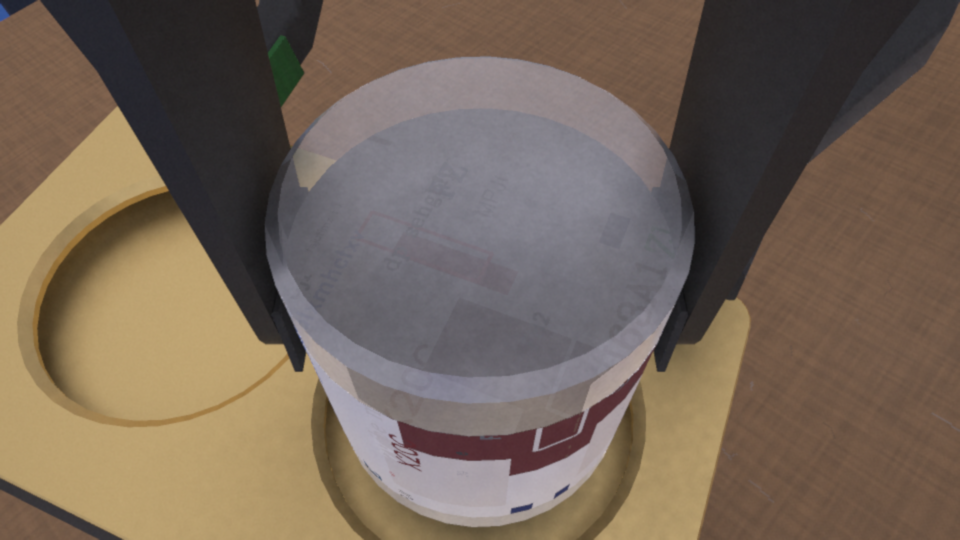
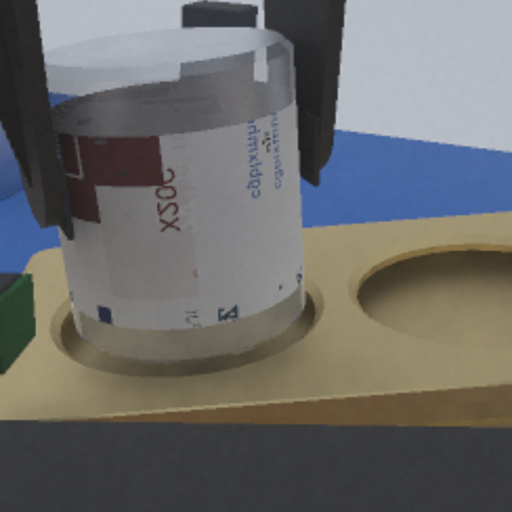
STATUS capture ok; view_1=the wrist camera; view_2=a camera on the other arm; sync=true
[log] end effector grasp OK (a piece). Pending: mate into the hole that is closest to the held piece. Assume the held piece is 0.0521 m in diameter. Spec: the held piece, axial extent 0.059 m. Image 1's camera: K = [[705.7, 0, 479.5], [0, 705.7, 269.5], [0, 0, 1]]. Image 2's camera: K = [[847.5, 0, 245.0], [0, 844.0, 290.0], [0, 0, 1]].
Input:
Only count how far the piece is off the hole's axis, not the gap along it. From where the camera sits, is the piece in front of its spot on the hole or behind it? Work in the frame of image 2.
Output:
in front
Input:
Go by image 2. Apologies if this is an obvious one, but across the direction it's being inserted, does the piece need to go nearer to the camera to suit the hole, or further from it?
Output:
further
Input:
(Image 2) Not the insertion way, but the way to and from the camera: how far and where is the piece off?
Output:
3 mm too close to the camera
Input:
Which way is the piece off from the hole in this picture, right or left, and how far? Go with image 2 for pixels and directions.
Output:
Right, 1 mm
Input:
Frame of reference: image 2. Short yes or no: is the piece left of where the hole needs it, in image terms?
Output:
No
